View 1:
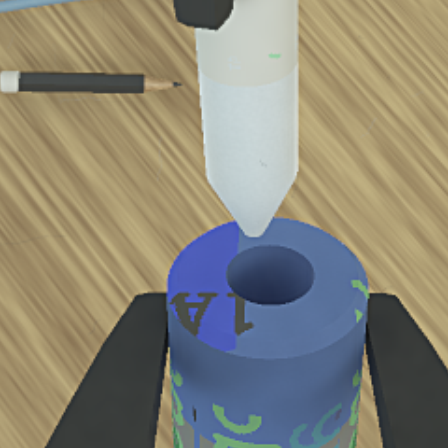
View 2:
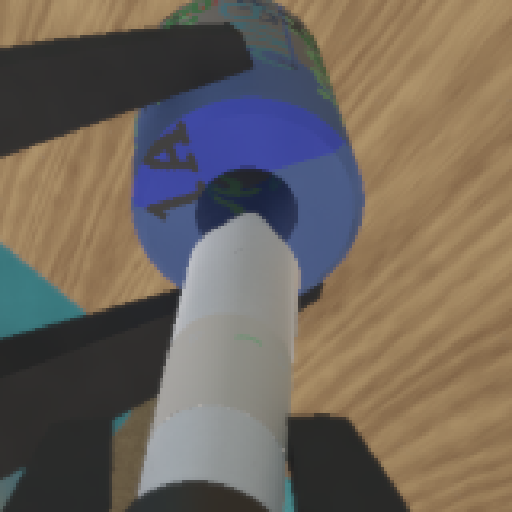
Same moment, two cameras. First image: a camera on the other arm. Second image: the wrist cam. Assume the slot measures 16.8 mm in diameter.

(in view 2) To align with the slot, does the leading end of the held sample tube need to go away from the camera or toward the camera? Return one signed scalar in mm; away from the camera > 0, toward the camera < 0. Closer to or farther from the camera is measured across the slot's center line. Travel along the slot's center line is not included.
3

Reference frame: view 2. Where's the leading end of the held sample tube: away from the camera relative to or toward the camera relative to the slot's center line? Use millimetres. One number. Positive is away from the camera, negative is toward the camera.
-3

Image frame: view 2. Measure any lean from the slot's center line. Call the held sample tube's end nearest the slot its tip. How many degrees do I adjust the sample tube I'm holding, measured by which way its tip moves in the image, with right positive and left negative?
-8°

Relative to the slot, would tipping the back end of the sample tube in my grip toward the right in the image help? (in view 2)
Yes
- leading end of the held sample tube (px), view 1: [254, 229]
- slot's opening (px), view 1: [270, 273]
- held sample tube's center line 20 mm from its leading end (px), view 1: [250, 144]
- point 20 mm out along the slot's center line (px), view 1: [272, 184]
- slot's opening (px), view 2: [246, 213]
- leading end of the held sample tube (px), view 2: [250, 224]
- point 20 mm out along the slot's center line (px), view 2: [255, 278]
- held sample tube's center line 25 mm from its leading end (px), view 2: [237, 313]
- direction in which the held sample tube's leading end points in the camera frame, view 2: [0.12, -0.28, 0.95]
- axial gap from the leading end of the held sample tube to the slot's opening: 9 mm
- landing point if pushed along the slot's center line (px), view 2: [246, 195]
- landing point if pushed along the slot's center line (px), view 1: [253, 270]

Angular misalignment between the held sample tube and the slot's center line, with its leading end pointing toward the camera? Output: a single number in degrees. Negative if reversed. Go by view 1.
-8

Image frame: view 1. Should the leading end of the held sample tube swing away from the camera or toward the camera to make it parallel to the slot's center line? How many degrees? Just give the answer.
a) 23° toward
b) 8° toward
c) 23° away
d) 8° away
b
